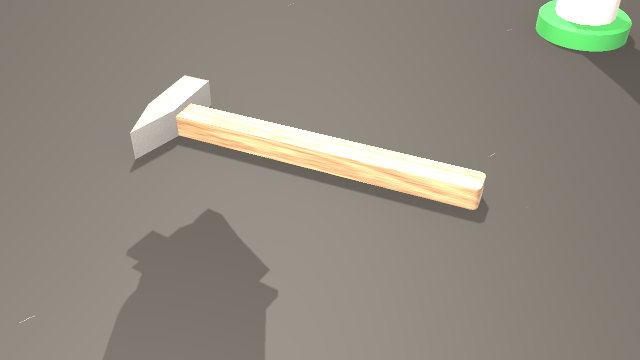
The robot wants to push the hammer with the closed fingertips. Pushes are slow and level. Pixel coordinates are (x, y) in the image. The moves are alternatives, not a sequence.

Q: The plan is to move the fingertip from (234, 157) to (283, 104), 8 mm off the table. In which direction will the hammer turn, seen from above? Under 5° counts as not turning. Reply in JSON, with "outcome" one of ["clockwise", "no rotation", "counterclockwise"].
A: {"outcome": "counterclockwise"}

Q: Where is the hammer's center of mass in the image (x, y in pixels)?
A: (194, 116)

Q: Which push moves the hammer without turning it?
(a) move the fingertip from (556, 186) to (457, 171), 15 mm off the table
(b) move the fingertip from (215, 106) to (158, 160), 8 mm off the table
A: (a)

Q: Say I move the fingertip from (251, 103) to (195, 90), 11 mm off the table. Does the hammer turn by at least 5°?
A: Yes.

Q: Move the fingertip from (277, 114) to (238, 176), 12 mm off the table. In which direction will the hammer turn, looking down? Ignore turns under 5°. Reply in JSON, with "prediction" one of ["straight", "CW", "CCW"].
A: {"prediction": "CW"}

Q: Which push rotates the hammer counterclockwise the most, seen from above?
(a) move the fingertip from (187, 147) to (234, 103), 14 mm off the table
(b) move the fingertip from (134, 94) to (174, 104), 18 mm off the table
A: (a)

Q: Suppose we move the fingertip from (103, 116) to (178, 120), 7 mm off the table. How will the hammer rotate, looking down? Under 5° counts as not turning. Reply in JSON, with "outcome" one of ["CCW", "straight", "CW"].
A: {"outcome": "straight"}
